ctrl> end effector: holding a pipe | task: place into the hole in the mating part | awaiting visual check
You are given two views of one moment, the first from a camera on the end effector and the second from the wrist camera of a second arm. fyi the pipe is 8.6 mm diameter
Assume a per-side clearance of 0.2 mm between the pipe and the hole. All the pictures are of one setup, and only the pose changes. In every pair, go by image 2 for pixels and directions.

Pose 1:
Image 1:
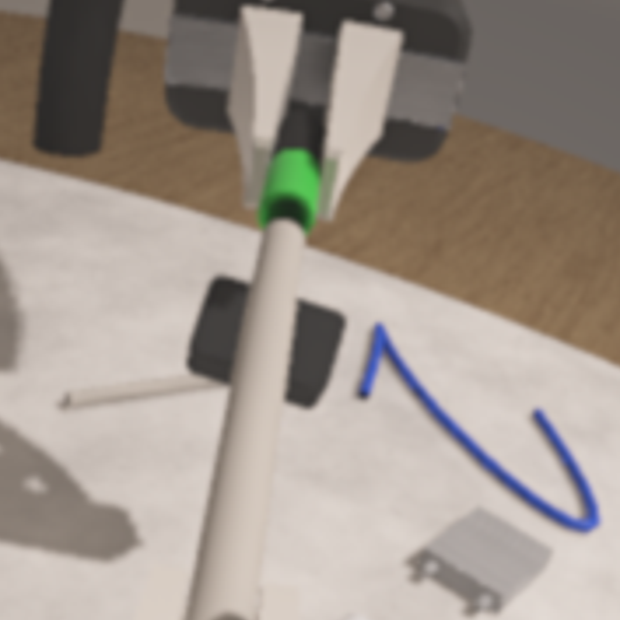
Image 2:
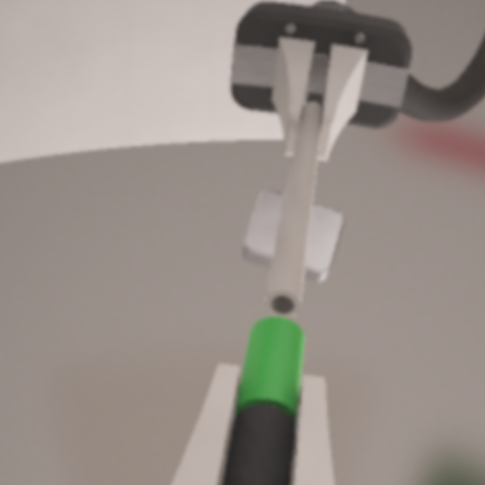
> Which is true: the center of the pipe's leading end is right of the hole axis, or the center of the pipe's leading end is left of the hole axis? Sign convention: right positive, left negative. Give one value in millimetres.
0.2
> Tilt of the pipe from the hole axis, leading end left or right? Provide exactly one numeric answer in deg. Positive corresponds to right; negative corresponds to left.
0
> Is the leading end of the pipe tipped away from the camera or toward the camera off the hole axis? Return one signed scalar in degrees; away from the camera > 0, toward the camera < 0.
0
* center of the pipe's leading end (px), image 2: (282, 305)
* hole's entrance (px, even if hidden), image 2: (277, 336)

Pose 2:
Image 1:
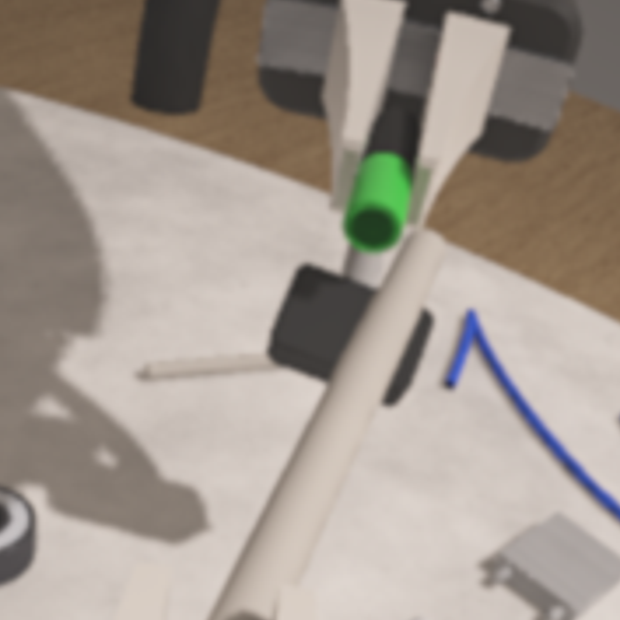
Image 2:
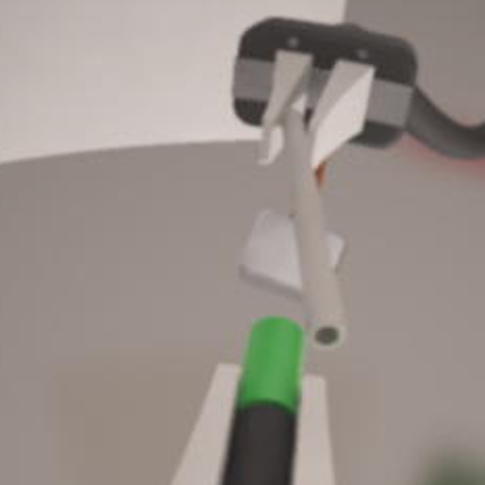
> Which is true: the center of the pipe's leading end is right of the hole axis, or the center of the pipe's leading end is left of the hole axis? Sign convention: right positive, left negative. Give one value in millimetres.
11.0
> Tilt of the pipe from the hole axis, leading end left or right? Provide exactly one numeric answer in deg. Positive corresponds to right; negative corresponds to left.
8
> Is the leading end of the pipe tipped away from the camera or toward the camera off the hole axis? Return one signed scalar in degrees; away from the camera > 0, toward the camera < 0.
0
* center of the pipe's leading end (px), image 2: (327, 336)
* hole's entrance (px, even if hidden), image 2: (277, 336)

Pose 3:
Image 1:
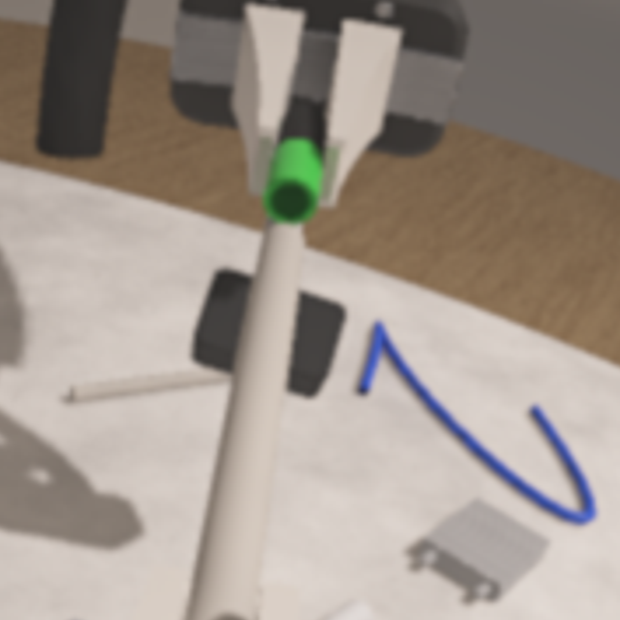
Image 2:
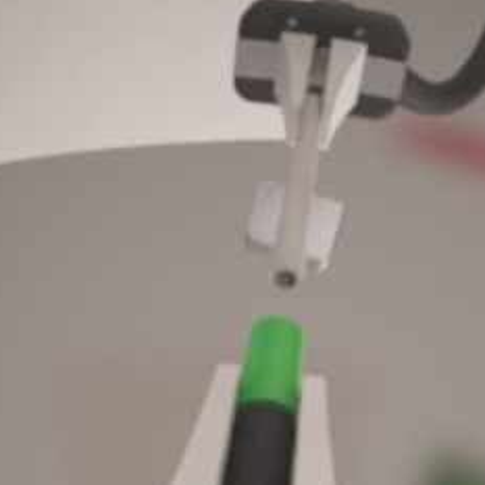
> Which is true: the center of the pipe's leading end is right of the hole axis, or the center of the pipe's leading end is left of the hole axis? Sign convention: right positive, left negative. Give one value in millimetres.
0.0
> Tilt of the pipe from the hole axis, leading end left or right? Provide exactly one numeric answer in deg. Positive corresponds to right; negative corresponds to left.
0
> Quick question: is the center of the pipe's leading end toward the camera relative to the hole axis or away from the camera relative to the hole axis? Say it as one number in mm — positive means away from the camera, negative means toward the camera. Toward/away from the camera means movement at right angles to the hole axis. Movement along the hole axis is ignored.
0.0
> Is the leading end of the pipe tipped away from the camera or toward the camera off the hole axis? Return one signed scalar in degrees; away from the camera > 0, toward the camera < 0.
0
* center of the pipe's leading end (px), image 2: (285, 279)
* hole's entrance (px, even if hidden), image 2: (277, 336)

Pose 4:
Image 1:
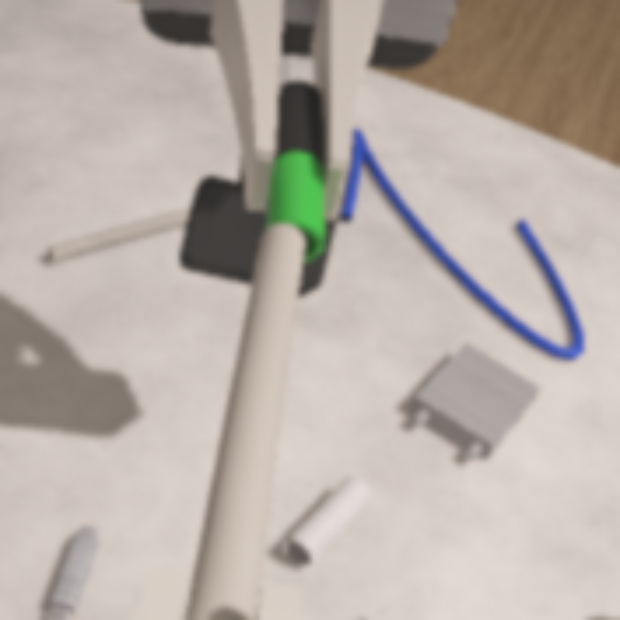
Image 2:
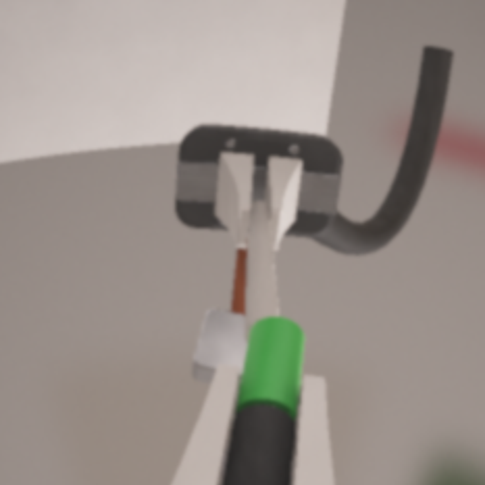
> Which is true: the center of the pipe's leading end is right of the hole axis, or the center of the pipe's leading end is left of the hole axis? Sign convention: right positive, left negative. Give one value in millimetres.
-3.2
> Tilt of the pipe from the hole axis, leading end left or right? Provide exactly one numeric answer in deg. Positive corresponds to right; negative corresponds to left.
5
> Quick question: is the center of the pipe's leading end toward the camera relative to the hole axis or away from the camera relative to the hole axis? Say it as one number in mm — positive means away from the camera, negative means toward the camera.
7.0
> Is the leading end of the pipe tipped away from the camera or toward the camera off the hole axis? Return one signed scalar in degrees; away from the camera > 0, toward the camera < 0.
-17
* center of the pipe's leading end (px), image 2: (262, 335)
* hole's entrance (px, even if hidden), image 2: (277, 336)

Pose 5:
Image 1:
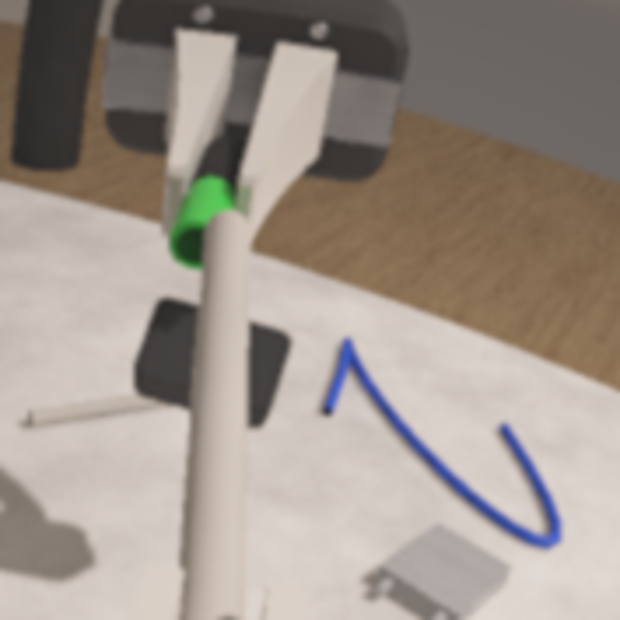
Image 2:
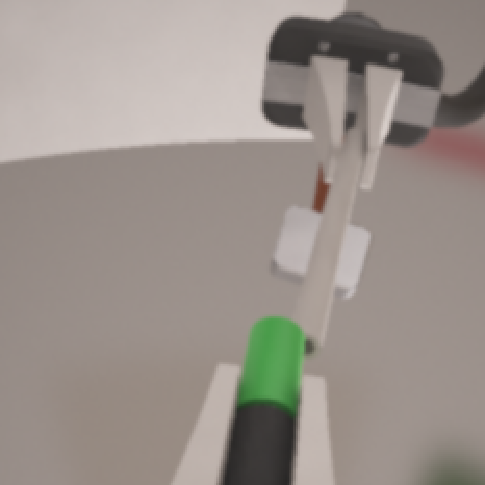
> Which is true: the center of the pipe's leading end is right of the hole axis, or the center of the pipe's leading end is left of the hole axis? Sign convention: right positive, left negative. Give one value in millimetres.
6.3
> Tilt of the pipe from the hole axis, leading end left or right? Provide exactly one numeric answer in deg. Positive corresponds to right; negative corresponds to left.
-6
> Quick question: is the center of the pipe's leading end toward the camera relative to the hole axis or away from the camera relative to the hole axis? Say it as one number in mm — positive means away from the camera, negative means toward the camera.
8.8
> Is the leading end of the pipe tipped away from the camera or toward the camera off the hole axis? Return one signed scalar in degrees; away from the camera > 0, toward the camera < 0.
1
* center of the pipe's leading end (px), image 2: (303, 346)
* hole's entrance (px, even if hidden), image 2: (277, 336)

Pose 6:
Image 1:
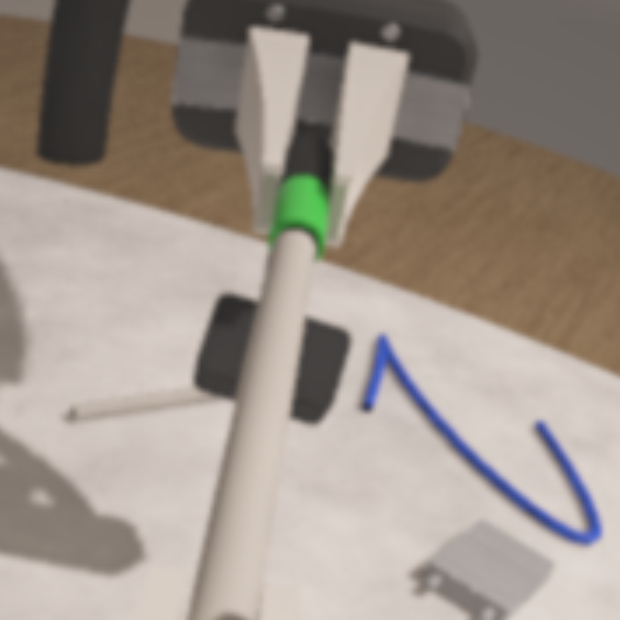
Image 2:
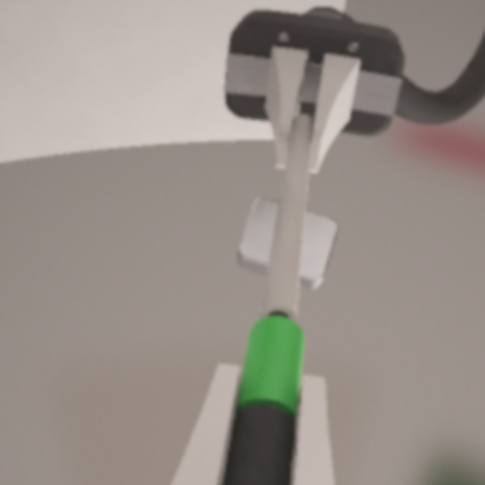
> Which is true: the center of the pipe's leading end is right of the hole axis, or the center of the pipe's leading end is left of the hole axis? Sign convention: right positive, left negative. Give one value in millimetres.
-0.3
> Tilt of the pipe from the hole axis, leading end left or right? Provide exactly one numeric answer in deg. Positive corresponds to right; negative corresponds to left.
1
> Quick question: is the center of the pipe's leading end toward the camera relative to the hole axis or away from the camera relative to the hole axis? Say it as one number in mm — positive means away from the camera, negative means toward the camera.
4.0
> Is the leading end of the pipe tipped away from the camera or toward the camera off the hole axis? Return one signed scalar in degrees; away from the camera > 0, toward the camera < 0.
-1
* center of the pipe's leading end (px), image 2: (278, 319)
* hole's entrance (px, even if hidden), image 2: (277, 336)
